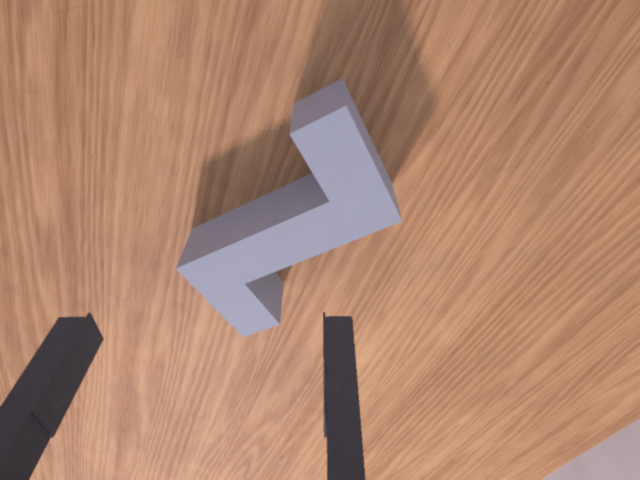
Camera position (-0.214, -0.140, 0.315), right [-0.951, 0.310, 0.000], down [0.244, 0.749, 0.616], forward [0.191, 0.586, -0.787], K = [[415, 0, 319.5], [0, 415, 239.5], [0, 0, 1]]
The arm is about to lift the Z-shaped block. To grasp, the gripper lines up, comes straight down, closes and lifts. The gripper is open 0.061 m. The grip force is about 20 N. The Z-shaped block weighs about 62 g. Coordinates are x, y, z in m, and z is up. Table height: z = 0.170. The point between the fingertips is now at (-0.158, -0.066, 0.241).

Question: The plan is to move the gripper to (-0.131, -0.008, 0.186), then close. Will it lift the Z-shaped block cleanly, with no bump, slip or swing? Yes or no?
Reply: No

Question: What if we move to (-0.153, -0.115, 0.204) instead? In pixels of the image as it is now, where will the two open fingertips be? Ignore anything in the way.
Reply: (25, 113) and (247, 113)

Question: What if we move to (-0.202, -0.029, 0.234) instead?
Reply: (296, 354) and (489, 354)
